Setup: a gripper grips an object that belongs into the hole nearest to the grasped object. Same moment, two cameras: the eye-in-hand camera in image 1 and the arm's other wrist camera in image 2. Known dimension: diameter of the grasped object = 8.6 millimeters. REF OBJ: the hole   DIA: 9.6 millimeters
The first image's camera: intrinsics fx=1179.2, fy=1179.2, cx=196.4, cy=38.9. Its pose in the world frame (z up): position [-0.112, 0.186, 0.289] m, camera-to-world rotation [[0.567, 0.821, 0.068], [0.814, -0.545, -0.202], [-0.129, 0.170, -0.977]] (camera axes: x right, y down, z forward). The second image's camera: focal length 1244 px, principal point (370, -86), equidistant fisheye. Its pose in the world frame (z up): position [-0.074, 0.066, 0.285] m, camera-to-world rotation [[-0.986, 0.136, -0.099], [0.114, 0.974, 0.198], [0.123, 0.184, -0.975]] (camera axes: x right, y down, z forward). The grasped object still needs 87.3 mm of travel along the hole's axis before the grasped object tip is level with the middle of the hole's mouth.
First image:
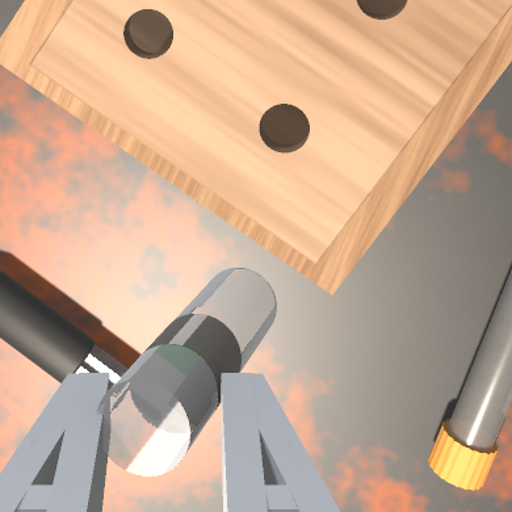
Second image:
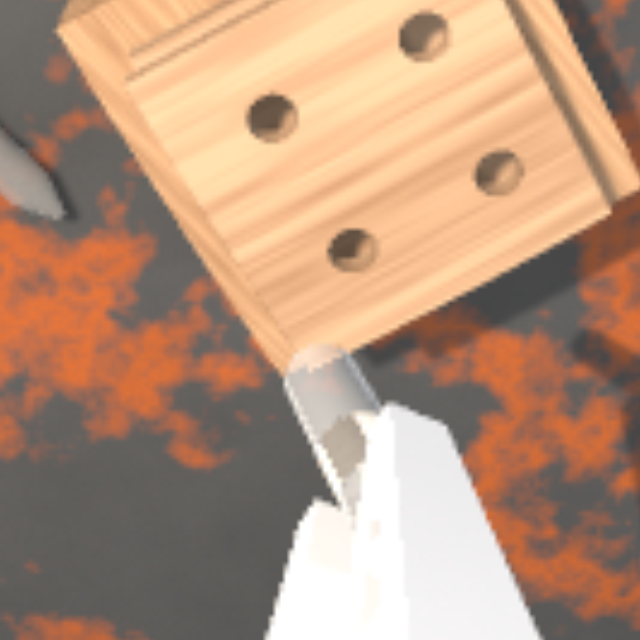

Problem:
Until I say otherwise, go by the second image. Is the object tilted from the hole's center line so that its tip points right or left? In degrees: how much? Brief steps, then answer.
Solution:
Tip at (319, 374)
10 mm back along its center line: (339, 412)
If it were straight, that would be at (327, 420)
The difference has a component of 13.7 px right
At about 9.15 px/mm, that's 13.7 / 9.15 = 1.5 mm
Its tail end leans asin(1.5 / 10) = 9° that way, so its tip points left
So: 9° left
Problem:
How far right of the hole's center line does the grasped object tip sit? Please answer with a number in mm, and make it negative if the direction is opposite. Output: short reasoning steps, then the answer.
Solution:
Tip at (319, 374), hole at (272, 118)
Gap along the axis ≈ 87.3 mm
Pushed straight in, it lands at (278, 121)
Its miss has a component of 5.1 px right
Scale that way ≈ 5.51 px/mm
Offset = 5.1 / 5.51 = 0.9 mm
So: 0.9
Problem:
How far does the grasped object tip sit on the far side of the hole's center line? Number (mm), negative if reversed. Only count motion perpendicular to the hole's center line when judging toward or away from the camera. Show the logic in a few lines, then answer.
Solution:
The second image: tip at (319, 374), hole at (272, 118)
The first image: tip at (242, 301), hole at (284, 128)
Let g be the gap along the axis, d the offset away from the second image's camera, and s the offset to the right in the second image
s ≈ 0.9 mm
In the second image it looks 30.8 mm out along the axis: 0.35 g + 0.94 d - 0.01 s = 30.8
In the first image it looks 20.7 mm out along the axis: 0.25 g - 0.7 d - 0.66 s = 20.7
Solving: g = 86.6 mm, d = 0.5 mm
So: 0.5
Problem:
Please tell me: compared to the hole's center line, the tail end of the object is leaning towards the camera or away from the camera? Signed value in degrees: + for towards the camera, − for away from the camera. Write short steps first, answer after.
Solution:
Tip at (319, 374)
10 mm back along its center line: (339, 412)
If it were straight, that would be at (327, 420)
The difference has a component of 5.5 px towards the camera
At about 7.32 px/mm, that's 5.5 / 7.32 = 0.8 mm
Its tail end leans asin(0.8 / 10) = 5° that way, so its tip points away from the camera
So: 5
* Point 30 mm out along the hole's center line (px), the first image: (274, 173)
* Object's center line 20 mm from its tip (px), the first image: (195, 361)
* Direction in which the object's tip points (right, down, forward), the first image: [0.27, -0.09, 0.96]
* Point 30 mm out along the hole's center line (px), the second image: (282, 182)
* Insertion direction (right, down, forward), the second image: [-0.12, -0.18, 0.98]
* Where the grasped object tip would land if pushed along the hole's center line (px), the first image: (284, 122)
